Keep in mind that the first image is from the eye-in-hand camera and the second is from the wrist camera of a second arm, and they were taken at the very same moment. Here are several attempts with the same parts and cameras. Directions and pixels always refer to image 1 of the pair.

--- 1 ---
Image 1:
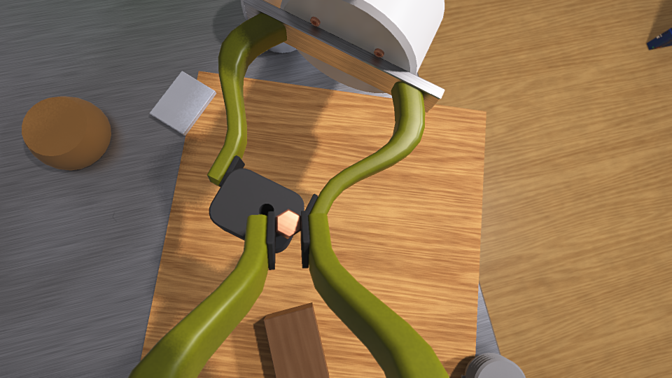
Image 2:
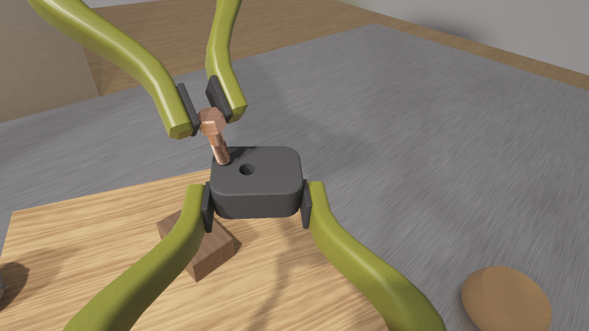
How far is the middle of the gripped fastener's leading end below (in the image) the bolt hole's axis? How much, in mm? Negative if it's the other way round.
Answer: +7.8

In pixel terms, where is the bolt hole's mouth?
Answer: [266, 210]

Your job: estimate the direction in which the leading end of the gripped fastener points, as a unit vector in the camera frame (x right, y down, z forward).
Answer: [-0.25, 0.19, 0.95]

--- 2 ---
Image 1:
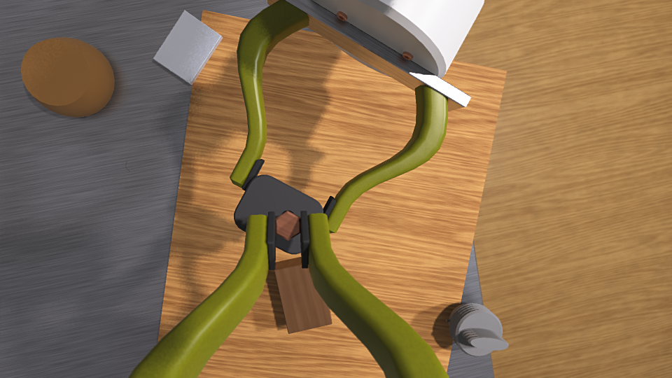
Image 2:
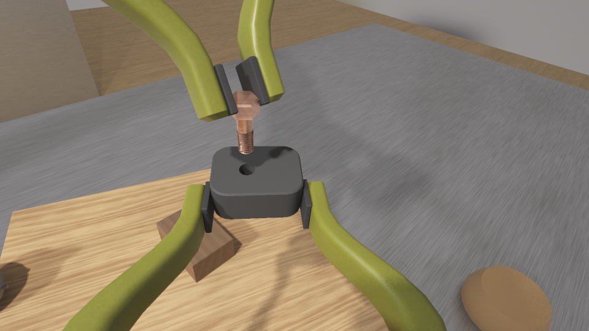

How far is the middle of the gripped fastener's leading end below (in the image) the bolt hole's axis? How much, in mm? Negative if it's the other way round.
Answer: 0.0

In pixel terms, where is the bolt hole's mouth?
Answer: [287, 217]

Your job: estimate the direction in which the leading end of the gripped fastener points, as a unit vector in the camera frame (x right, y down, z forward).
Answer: [-0.13, -0.01, 0.99]
